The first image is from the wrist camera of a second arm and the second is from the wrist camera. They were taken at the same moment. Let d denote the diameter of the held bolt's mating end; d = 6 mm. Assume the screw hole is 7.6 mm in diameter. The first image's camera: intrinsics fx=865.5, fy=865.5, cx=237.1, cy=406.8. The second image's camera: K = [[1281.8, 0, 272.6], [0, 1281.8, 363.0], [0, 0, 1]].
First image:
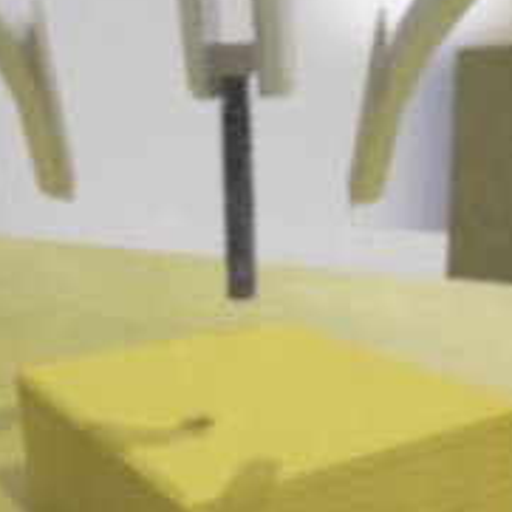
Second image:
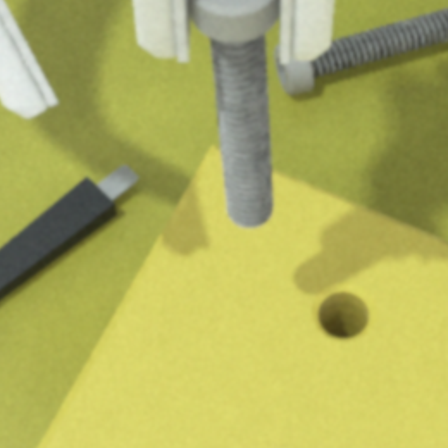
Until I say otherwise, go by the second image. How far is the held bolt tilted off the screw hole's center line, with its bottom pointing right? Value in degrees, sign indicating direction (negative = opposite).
2.5

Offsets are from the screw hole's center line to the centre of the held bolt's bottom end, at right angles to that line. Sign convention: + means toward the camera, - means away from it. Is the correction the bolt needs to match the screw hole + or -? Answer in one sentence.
The correction is +.

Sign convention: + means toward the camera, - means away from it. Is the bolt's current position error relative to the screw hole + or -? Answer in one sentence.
The error is -.

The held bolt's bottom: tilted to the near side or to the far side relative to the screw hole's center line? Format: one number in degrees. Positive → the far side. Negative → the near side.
-3.0

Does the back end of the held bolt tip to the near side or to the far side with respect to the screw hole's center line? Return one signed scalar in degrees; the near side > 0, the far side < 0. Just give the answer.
-3.0
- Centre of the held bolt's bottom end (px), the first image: (242, 297)
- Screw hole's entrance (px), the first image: (194, 420)
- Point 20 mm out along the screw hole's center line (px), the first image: (188, 321)
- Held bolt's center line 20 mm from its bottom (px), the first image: (238, 181)
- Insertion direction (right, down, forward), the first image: [0.04, 0.94, 0.34]
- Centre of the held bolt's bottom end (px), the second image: (250, 210)
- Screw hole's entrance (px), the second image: (344, 312)
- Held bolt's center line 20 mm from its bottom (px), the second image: (243, 111)
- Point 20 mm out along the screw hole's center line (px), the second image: (354, 245)
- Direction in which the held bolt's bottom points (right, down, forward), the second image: [0.03, 0.45, 0.90]
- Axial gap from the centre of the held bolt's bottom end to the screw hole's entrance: 26.1 mm
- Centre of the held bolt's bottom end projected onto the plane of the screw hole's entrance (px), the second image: (250, 301)
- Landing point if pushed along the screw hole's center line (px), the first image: (247, 435)
